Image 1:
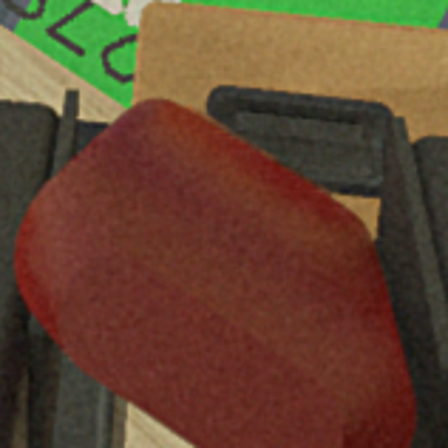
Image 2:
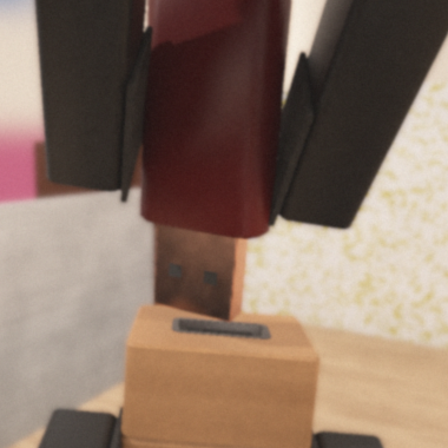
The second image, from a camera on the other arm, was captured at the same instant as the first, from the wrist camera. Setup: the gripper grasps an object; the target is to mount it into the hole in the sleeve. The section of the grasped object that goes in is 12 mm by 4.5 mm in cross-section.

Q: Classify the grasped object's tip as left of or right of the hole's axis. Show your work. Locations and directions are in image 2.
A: Tip at [196, 308], hole at [220, 328]
Gap along the axis ≈ 3.6 mm
Pushed straight in, it lands at [195, 332]
Its miss has a component of 25.3 px left
Scale that way ≈ 6.94 px/mm
Offset = 25.3 / 6.94 = 3.6 mm
Answer: Left
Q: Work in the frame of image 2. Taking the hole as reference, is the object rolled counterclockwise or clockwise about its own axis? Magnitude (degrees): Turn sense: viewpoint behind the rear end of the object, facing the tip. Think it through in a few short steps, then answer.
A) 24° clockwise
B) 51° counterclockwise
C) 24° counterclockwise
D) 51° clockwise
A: Across its tip, its midline runs from [159, 298] to [236, 317]
Matched to the hole, that would run from [154, 305] to [239, 310]
So it's rolled about 24° clockwise
Answer: A
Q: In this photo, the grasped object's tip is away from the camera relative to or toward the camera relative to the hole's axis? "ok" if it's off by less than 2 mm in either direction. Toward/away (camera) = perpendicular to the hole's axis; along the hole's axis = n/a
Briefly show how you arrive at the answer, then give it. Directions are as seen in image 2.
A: Tip at [196, 308], hole at [220, 328]
Gap along the axis ≈ 3.6 mm
Pushed straight in, it lands at [195, 332]
Its miss has a component of 6.3 px toward the camera
Scale that way ≈ 2.31 px/mm
Offset = 6.3 / 2.31 = 2.7 mm
Answer: Toward
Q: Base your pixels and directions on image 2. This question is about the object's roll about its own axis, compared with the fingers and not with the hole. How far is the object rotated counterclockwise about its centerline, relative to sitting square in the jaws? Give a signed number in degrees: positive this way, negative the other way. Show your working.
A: Across its tip, its midline runs from [159, 298] to [236, 317]
Square in the fingers, that would run from [154, 305] to [239, 310]
So it's rolled about 25° clockwise
Answer: -25
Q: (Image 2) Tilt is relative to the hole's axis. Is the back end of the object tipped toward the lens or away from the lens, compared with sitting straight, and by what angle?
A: Toward the lens, 5°
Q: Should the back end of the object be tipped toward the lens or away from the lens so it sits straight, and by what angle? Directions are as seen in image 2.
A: Away from the lens, 5°
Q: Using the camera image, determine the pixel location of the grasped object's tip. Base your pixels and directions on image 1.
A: [245, 174]
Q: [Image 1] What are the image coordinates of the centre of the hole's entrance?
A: [298, 140]
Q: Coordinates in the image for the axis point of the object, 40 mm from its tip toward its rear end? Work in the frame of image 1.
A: [209, 326]
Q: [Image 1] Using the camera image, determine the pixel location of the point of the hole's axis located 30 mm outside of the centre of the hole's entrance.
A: [305, 163]
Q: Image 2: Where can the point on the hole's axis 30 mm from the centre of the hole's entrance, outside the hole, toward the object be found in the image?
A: [238, 120]
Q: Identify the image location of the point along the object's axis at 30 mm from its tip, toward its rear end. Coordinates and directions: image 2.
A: [211, 89]
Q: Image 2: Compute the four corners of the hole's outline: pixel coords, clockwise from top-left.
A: [178, 319], [261, 325], [265, 337], [177, 330]
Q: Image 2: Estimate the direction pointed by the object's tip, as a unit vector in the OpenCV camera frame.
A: [-0.05, 0.97, 0.24]
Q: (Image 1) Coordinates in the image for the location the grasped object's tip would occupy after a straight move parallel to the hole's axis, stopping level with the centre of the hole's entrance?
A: [246, 171]
